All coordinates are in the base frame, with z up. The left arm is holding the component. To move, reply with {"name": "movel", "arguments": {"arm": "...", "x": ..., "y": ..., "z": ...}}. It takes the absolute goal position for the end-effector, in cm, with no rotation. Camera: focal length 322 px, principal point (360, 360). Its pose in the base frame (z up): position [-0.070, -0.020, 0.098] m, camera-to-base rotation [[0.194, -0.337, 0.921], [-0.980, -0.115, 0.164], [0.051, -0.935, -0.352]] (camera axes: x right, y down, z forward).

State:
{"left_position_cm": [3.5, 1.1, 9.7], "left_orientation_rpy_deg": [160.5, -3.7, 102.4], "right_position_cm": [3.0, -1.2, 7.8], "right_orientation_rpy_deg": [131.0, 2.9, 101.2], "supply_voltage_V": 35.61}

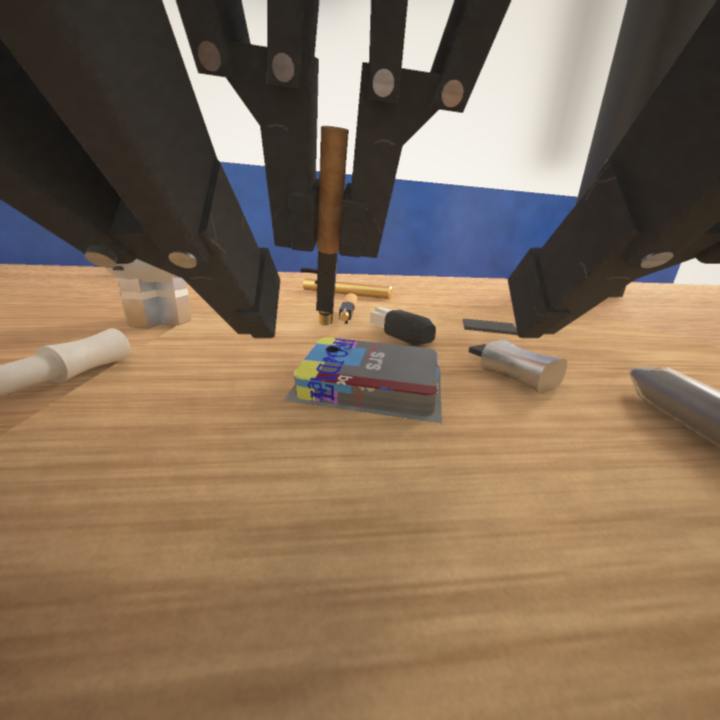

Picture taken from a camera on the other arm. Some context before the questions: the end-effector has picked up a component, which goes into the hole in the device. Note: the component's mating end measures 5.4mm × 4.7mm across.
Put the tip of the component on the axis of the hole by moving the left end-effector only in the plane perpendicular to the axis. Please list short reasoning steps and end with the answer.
Now at [3.5, 1.1, 9.7]
Move by [-0.6, -0.5, -0.1]
x: 3.5 - 0.6 = 2.9
y: 1.1 - 0.5 = 0.6
z: 9.7 - 0.1 = 9.6
So: {"name": "movel", "arguments": {"arm": "left", "x": 2.9, "y": 0.6, "z": 9.6}}
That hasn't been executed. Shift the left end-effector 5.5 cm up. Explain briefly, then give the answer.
Now at [3.5, 1.1, 9.7]
Move by [0.0, 0.0, 5.5]
x: 3.5 + 0.0 = 3.5
y: 1.1 + 0.0 = 1.1
z: 9.7 + 5.5 = 15.2
So: {"name": "movel", "arguments": {"arm": "left", "x": 3.5, "y": 1.1, "z": 15.2}}
